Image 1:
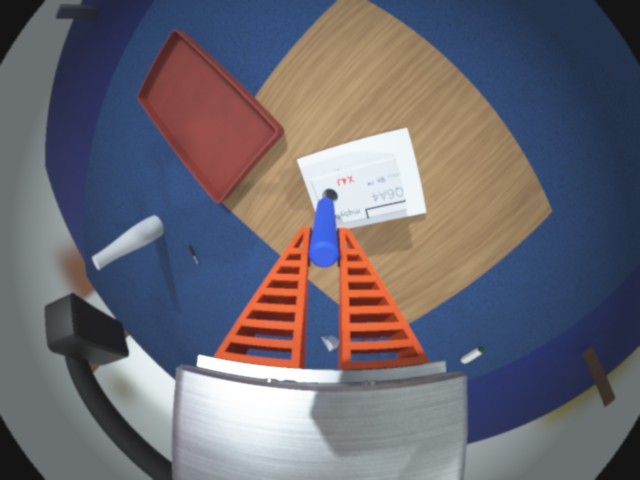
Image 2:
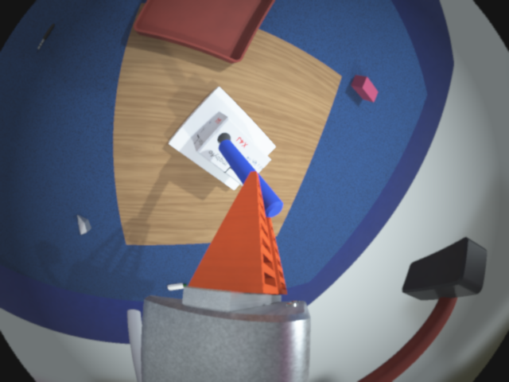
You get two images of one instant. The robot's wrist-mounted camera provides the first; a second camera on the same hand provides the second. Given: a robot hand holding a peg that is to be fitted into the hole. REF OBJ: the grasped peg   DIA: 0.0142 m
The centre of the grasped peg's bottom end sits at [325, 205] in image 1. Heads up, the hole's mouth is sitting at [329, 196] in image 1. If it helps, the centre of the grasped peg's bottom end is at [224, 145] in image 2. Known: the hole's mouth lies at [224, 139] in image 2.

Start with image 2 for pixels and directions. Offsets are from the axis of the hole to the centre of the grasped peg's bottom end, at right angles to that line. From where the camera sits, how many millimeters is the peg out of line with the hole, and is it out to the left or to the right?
3.4 mm, to the left

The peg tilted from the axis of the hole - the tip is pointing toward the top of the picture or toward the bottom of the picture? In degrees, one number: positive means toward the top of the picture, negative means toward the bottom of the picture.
11

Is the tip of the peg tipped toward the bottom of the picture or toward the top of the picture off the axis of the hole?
up
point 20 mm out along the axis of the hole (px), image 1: [324, 203]
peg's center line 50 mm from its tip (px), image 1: [324, 228]
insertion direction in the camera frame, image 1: [0.25, -0.43, 0.87]
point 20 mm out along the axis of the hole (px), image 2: [229, 145]
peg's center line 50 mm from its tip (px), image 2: [250, 178]
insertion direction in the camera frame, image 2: [-0.40, -0.53, 0.75]
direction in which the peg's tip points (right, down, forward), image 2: [-0.48, -0.65, 0.59]

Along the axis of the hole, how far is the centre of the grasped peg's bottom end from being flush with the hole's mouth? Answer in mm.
Unclear at this size: probably 0 to 20 mm. A closer look would settle it.
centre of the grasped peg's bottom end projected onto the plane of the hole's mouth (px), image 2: [221, 141]
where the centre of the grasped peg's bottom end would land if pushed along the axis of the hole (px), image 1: [329, 200]
